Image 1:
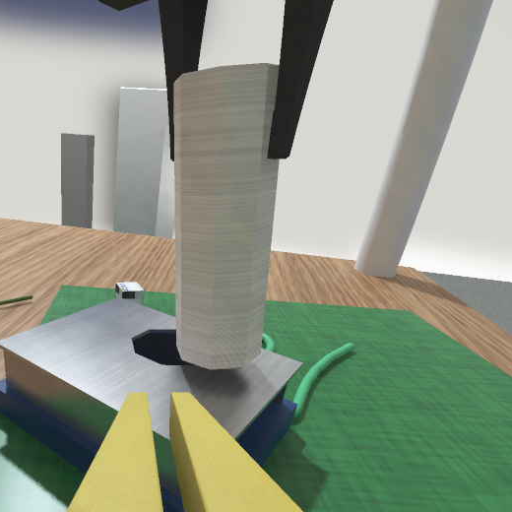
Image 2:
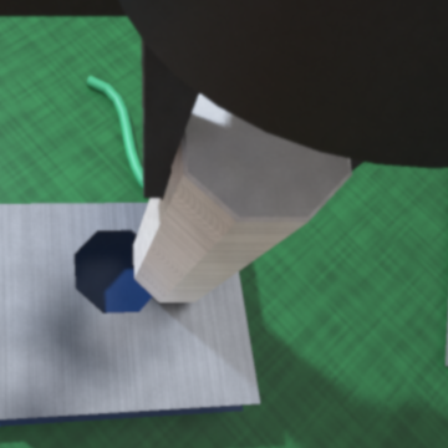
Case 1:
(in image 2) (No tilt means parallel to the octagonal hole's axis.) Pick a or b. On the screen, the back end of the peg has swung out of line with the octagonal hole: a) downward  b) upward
a

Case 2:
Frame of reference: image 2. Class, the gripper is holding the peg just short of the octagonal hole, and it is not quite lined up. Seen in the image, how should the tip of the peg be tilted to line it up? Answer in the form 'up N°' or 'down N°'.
down 4.4°

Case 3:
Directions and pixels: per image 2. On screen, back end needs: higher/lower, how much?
Higher, 4.4°

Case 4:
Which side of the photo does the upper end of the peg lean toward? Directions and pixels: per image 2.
The left.

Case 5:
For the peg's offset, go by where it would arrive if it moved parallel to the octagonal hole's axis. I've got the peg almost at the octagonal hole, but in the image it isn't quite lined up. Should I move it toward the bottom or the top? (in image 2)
bottom

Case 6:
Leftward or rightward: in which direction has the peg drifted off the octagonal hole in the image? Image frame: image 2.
Rightward

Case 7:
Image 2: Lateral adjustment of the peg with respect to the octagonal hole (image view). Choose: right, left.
Left
